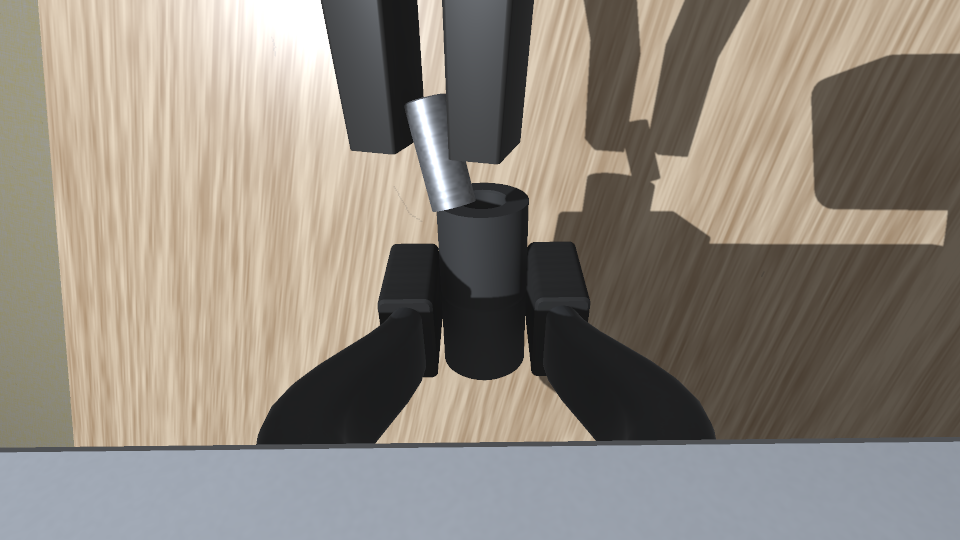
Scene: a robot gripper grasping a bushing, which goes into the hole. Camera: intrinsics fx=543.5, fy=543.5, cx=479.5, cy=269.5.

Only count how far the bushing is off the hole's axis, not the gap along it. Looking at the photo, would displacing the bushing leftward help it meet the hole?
No
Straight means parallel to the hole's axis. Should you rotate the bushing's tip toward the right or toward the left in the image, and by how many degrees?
Toward the left, 13°
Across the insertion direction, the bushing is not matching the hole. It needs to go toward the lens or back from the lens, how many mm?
Back from the lens, 17.8 mm.
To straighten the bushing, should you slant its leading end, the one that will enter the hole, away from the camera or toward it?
away
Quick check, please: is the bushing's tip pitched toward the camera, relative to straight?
Yes
